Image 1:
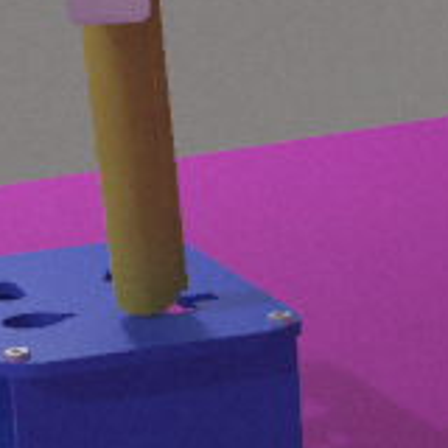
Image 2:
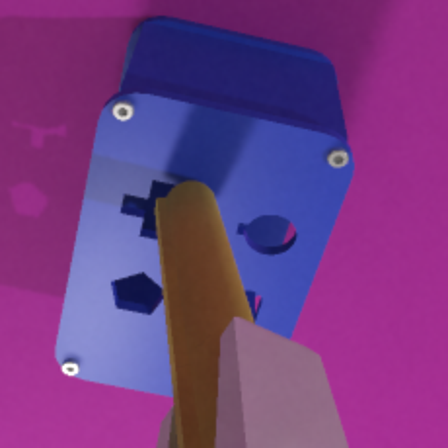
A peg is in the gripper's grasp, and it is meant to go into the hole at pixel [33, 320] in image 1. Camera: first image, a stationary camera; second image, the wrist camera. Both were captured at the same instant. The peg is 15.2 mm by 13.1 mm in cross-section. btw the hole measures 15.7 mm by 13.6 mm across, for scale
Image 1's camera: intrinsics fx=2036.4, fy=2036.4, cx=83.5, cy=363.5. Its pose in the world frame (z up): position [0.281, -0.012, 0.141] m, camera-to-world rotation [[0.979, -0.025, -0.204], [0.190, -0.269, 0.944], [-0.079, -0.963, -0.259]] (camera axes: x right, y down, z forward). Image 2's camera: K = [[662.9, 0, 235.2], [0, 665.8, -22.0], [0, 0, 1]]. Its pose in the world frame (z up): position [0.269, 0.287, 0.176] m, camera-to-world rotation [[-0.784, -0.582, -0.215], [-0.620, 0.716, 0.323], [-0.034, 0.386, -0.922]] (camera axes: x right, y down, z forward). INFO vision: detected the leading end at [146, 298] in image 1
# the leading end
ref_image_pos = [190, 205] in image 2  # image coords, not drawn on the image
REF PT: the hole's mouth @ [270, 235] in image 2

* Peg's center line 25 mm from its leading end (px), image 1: [134, 194]
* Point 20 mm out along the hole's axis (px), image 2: [271, 299]
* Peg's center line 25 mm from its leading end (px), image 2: [201, 255]
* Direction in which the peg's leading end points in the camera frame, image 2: [-0.16, -0.10, 0.98]
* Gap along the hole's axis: 3.0 mm
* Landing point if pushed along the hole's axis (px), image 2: [191, 197]
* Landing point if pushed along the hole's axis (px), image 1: [147, 312]
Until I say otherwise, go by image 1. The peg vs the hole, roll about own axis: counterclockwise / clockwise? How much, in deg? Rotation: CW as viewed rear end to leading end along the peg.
4° counterclockwise
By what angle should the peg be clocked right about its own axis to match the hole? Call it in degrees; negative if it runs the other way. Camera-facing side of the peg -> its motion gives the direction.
-4
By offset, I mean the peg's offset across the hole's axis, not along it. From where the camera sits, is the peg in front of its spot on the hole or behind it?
in front
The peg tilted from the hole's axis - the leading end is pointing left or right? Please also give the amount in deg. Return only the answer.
3° right
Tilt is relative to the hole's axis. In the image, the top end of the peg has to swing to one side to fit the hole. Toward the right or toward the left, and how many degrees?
Toward the right, 3°
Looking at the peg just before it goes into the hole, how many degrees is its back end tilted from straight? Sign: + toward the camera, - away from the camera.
+20°
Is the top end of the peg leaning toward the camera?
Yes
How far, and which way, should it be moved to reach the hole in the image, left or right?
23.6 mm left
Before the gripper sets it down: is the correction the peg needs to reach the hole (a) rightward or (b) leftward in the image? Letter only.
b
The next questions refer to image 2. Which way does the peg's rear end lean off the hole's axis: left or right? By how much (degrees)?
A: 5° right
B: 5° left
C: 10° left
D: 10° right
D
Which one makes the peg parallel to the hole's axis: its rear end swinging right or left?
Left
